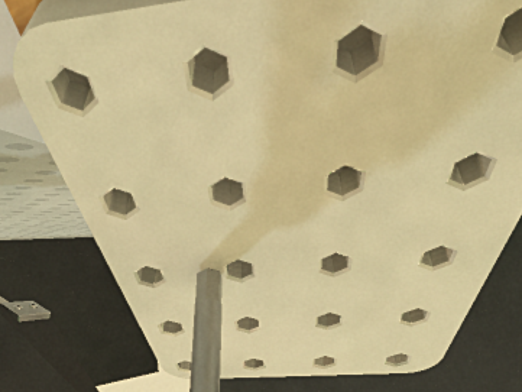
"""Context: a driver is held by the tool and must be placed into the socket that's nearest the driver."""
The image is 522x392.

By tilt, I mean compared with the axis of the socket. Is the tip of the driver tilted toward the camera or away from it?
toward
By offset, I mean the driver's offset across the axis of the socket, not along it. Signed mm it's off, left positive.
8.3 mm
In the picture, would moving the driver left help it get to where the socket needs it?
No
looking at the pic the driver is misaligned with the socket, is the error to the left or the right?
to the left
